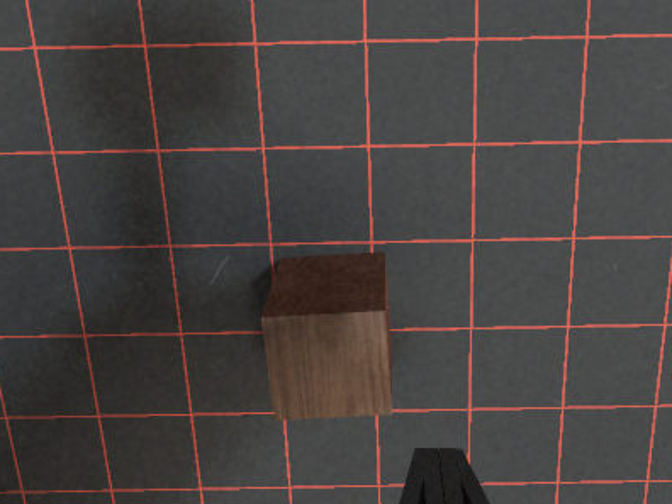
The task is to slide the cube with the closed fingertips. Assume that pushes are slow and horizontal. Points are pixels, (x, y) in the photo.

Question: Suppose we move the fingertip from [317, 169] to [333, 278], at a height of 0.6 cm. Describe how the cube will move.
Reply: It slides along with almost no turn.
